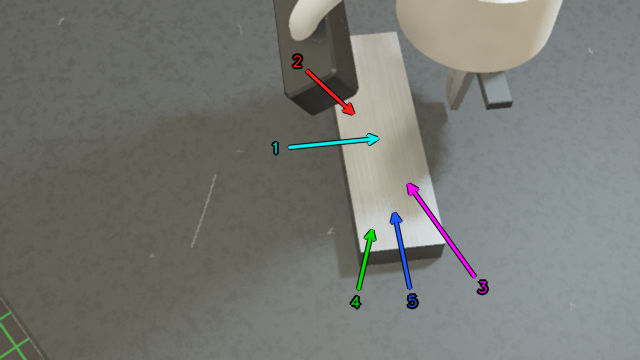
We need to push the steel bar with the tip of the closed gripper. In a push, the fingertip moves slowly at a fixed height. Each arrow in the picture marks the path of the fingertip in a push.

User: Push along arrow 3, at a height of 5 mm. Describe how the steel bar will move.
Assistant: It slides, and turns clockwise by about 10° (seen from above).
